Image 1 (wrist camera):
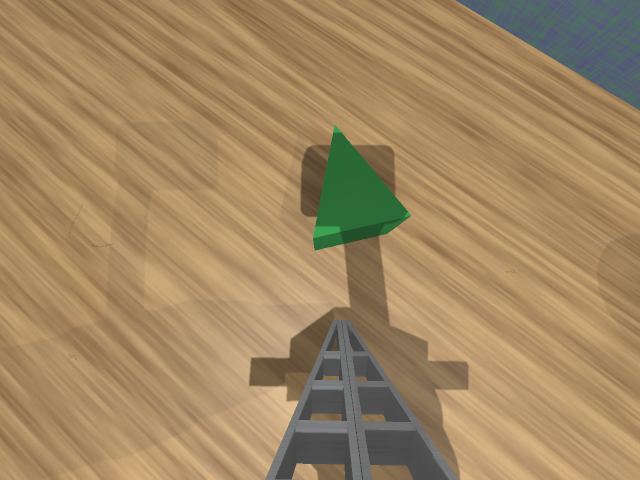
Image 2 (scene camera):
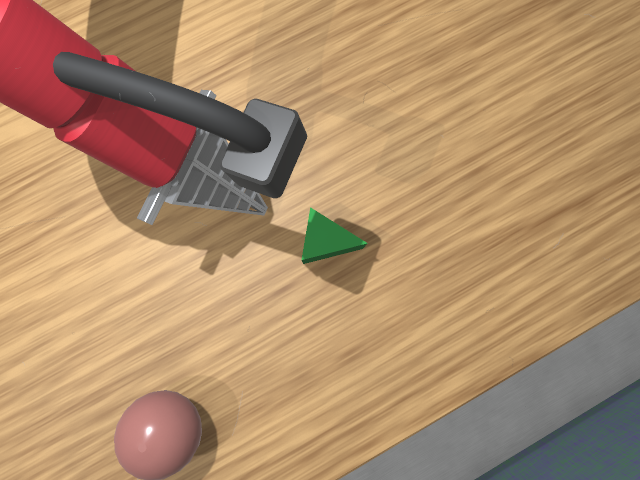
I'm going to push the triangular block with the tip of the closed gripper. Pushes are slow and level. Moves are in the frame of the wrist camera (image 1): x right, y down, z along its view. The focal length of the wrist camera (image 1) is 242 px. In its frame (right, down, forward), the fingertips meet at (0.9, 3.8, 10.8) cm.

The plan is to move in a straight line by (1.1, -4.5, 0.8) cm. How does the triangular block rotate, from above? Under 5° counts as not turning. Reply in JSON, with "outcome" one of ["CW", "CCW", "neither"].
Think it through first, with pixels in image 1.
The push goes from (341, 325) to (361, 226).
In image 1, it goes mostly up.
The center of mass is at (347, 204). Projected to the push's height, it's at (346, 208).
The push's line passes right of the center of mass.
Pushing up, right of the center of mass, turns it counterclockwise.
Answer: {"outcome": "CCW"}
